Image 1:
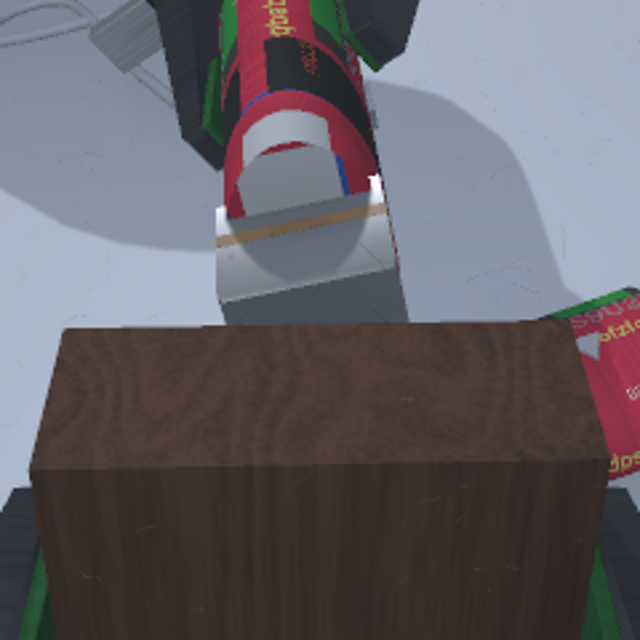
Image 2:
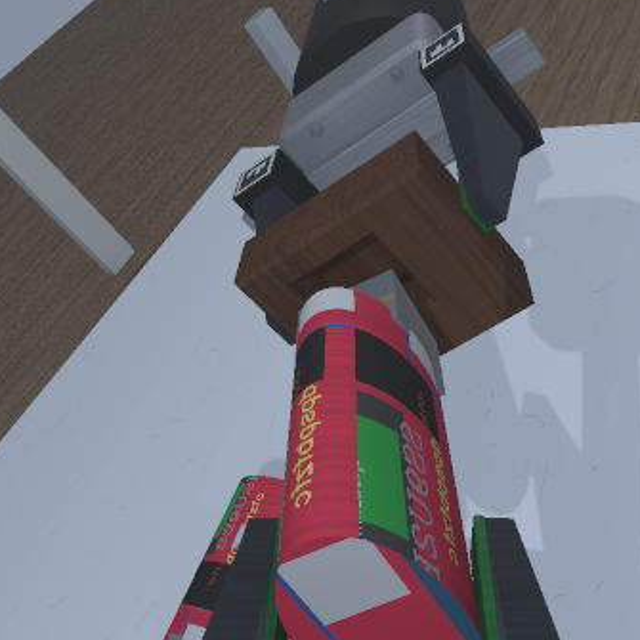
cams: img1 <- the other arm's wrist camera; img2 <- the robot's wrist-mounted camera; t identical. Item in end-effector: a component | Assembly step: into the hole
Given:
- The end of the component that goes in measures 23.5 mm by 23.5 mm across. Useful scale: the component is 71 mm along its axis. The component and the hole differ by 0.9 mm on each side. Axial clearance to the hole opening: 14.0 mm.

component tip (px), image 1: (323, 347)
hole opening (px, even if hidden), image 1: (352, 445)
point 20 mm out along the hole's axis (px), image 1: (344, 318)
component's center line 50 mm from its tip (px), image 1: (297, 120)
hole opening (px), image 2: (362, 295)
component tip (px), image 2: (368, 324)
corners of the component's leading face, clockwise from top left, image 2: (302, 308), (390, 269), (433, 339), (348, 375)
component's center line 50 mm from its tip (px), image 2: (378, 511)
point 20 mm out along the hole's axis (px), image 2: (360, 352)
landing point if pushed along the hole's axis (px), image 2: (369, 286)
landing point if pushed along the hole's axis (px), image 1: (326, 439)

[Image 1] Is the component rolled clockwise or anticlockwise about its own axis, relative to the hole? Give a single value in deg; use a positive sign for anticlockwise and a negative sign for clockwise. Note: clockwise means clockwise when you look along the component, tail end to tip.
-11

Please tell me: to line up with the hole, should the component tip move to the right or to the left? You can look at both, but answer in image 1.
right

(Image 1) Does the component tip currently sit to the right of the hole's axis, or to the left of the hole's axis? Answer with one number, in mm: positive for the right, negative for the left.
-3.0

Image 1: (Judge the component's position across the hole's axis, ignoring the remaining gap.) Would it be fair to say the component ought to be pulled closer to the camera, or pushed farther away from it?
pushed

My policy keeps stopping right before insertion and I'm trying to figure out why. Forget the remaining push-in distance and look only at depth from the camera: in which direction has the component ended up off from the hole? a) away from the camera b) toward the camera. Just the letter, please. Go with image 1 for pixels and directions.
b

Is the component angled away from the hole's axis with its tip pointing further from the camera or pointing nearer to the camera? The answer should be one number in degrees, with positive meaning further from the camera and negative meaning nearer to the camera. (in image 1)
0

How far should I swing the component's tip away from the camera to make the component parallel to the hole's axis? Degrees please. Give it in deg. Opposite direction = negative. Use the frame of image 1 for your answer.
0

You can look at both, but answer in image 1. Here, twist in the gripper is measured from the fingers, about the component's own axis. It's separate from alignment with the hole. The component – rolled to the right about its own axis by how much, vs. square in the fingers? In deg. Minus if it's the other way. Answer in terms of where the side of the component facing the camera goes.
27

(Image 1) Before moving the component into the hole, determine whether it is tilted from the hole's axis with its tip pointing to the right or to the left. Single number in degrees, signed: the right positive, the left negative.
4

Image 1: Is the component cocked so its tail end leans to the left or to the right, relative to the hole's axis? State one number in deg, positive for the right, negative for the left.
-4
